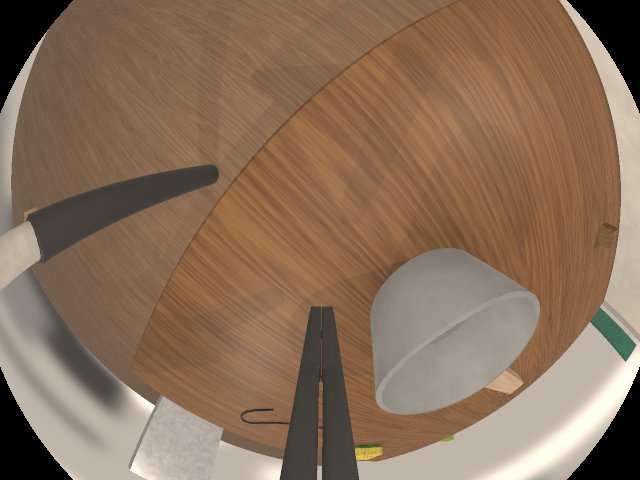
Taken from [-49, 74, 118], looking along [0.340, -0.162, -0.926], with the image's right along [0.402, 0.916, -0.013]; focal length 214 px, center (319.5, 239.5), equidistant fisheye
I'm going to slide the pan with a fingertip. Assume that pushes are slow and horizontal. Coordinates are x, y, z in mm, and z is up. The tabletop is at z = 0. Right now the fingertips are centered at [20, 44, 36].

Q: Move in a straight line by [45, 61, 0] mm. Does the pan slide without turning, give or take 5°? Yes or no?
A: No

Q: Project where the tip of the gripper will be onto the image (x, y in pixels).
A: [441, 328]

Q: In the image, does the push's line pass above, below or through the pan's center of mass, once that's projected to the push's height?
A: Above it

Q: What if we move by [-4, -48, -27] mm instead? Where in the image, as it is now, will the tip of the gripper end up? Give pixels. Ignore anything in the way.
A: [254, 302]
